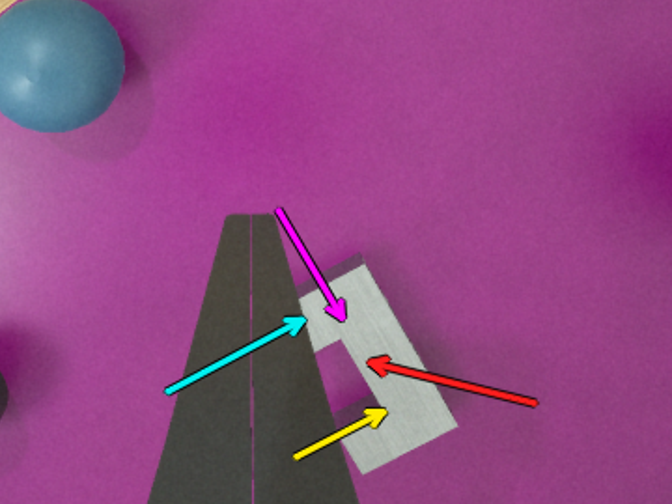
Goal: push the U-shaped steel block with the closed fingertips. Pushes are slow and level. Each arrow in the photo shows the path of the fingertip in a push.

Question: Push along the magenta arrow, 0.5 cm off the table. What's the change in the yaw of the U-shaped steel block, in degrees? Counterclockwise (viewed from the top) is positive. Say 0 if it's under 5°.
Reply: 0
